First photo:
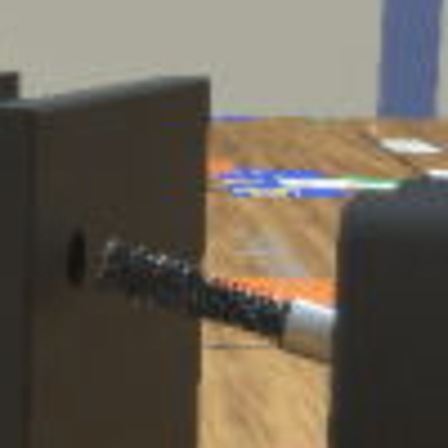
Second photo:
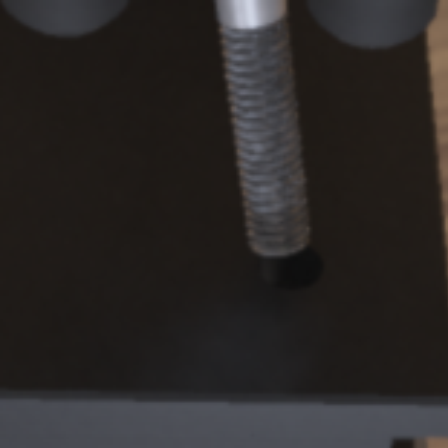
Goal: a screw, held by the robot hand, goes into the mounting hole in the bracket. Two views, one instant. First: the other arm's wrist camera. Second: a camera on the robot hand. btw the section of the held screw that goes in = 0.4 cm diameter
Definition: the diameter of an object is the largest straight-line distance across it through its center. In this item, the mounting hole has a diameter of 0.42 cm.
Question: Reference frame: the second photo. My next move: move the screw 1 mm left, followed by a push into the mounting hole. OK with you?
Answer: Not yet. That move goes the wrong way. Tilt the screw's tail end 11 deg right and 16 deg towards the camera, pivoting on its tip. Shift the screw 1 mm right. Then push it straight in.
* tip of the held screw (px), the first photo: (102, 263)
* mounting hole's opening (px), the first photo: (76, 259)
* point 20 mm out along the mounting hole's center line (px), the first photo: (358, 272)
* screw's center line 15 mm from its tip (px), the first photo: (306, 330)
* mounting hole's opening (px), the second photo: (291, 265)
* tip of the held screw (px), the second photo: (280, 241)
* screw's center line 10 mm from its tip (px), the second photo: (260, 80)
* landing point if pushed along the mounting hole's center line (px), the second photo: (278, 261)
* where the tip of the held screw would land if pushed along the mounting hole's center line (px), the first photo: (79, 262)
